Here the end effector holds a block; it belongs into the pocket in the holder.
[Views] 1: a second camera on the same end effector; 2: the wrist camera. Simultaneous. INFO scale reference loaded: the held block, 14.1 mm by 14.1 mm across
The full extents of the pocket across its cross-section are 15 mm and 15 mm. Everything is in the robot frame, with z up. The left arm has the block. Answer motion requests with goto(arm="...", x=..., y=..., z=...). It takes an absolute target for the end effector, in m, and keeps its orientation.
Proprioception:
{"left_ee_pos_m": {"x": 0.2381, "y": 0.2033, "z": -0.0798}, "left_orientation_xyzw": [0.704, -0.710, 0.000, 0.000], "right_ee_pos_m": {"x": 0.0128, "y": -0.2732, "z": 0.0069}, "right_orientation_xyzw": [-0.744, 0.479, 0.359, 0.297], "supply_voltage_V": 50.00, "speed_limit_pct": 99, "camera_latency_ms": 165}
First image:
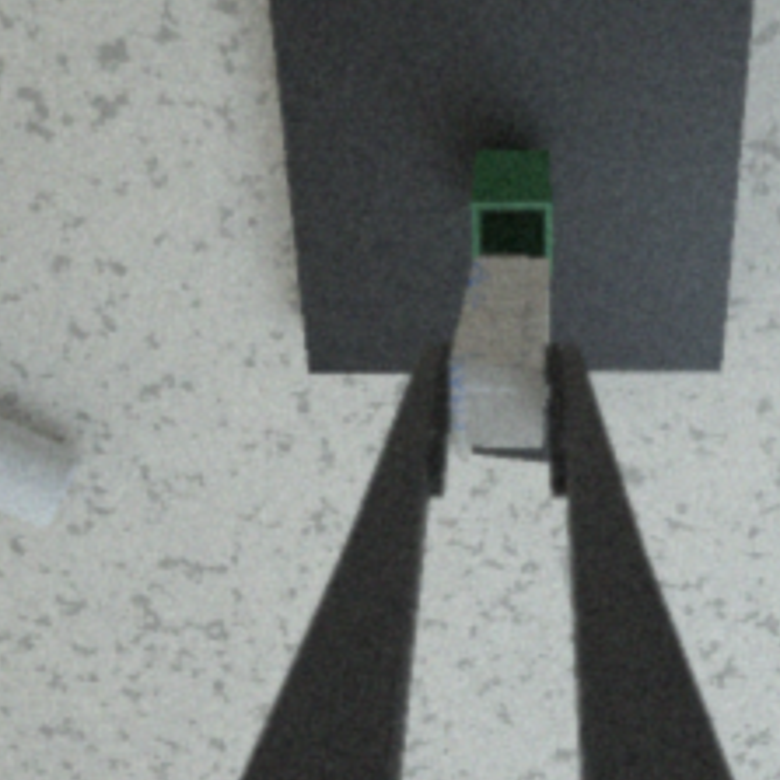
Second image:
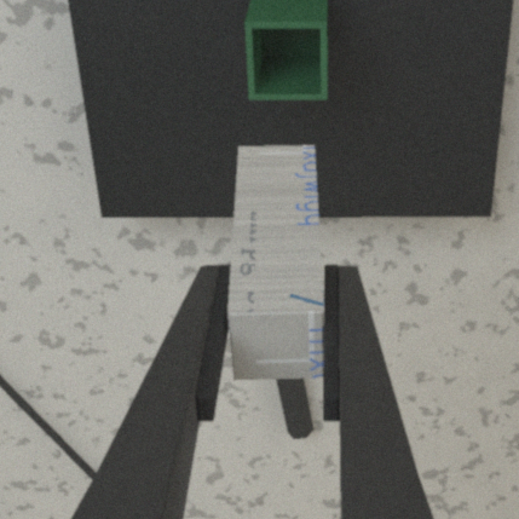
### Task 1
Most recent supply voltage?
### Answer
50.00 V
